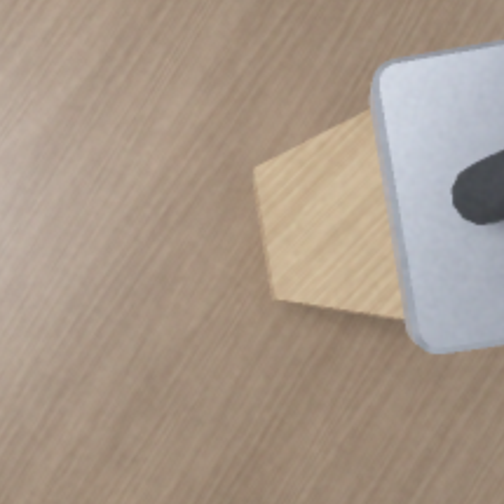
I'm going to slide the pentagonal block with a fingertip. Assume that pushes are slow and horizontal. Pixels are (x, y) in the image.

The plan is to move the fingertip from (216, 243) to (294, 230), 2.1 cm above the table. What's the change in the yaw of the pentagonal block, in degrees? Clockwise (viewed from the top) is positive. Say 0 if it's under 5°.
0
